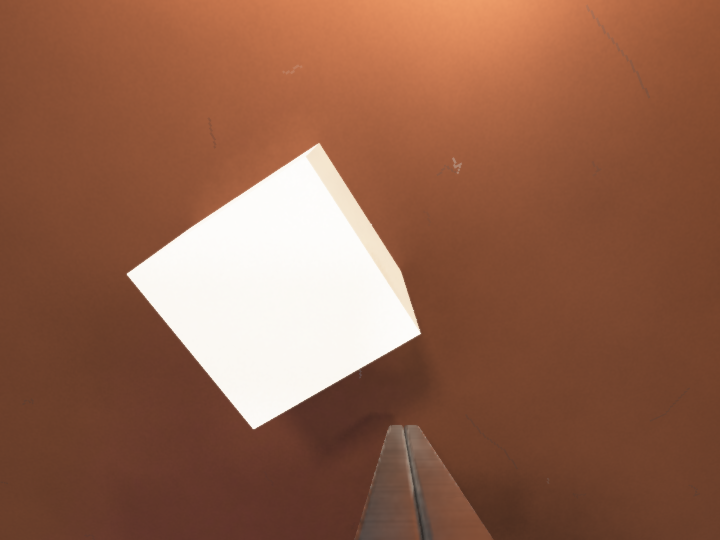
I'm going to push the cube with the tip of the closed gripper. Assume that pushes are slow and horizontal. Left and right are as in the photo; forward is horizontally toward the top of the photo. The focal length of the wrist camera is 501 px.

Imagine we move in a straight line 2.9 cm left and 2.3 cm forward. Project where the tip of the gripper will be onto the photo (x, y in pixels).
[273, 343]

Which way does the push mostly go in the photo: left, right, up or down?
left

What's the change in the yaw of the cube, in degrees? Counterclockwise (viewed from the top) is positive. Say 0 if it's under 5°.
-23

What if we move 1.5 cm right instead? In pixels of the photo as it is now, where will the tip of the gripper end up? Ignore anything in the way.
[467, 431]
